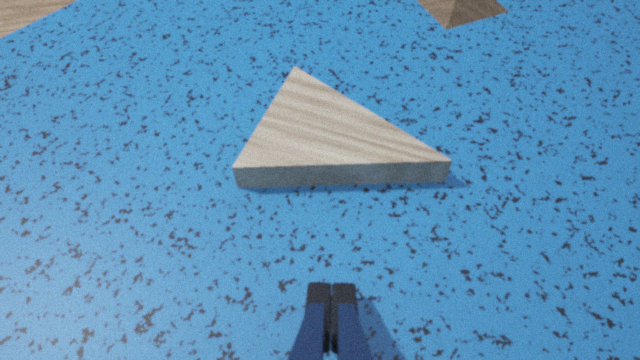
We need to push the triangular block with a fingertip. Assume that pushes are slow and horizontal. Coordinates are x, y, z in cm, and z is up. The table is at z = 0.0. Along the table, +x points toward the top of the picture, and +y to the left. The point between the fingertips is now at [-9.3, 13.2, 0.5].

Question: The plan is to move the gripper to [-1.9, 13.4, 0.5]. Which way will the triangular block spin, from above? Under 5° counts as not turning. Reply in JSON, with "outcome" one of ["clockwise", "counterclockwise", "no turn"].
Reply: {"outcome": "no turn"}
